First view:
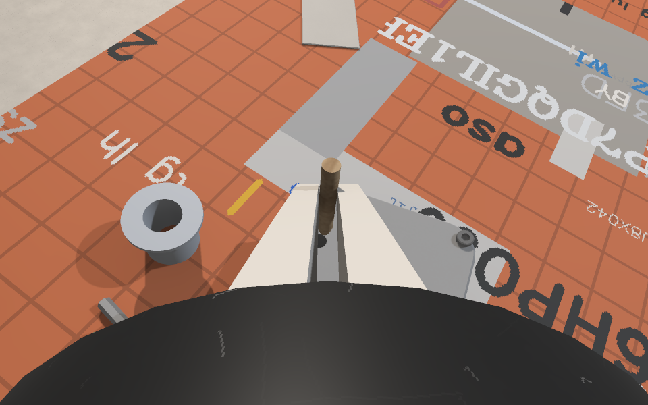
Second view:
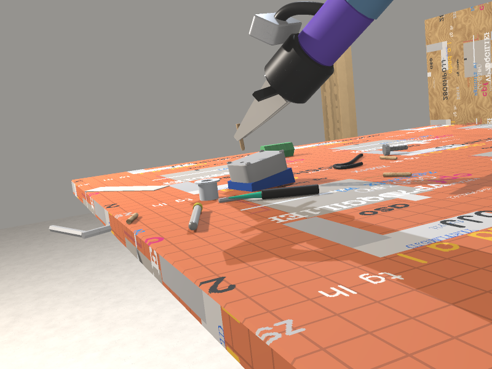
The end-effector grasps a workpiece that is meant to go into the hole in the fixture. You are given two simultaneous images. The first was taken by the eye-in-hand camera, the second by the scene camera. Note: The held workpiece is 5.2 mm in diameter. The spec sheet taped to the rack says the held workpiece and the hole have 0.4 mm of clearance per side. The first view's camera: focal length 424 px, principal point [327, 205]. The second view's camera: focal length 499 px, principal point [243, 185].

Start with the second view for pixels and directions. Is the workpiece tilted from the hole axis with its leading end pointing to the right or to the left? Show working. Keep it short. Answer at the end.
Leading end at [243, 150]
30 mm back along its center line: [238, 127]
If it were straight, that would be at [237, 127]
The difference has a component of 0.7 px to the right
At about 0.79 px/mm, that's 0.7 / 0.79 = 0.9 mm
Its back end leans asin(0.9 / 30) = 2° that way, so its leading end points to the left
So: Left
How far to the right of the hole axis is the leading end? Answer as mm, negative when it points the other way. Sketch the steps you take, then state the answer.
Leading end at [243, 150], hole at [242, 162]
Gap along the axis ≈ 15.0 mm
Pushed straight in, it lands at [245, 161]
Its miss has a component of 3.9 px to the right
Scale that way ≈ 0.78 px/mm
Offset = 3.9 / 0.78 = 5.0 mm
So: +5.0
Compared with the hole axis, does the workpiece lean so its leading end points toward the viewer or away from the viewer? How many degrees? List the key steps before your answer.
If it were straight, the workpiece would be seen about 81° from end-on
It's seen about 84° from end-on
Its back end leans 84 - 81 = 3° away from the viewer, so its leading end points toward the viewer
So: 3 deg toward
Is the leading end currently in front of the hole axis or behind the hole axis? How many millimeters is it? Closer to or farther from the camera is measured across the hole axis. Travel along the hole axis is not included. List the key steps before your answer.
The second view: leading end at [243, 150], hole at [242, 162]
The first view: leading end at [324, 230], hole at [318, 240]
Let g be the gap along the axis, d the offset away from the second view's camera, and s the offset to the right in the second view
s ≈ 5.0 mm
In the second view it looks 14.6 mm out along the axis: 0.98 g + 0.18 d = 14.6
In the first view it looks 2.0 mm across the axis (right is positive): 0.85 d + 0.52 s = 2.0
Solving: g = 15.0 mm, d = -0.7 mm
So: 0.7 mm in front
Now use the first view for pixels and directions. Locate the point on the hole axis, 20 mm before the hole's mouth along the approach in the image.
[317, 211]
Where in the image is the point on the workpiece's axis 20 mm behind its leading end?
[328, 196]
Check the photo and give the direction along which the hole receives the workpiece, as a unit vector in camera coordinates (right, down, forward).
[0.00, 0.56, 0.83]
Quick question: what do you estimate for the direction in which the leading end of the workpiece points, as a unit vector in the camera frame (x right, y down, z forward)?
[-0.06, 0.56, 0.83]
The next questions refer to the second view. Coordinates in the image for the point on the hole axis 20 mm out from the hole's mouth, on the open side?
[238, 147]
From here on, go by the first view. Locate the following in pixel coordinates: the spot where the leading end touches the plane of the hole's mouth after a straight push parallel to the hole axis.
[324, 251]
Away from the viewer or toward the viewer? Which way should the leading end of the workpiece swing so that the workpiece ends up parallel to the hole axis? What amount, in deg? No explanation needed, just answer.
0 deg
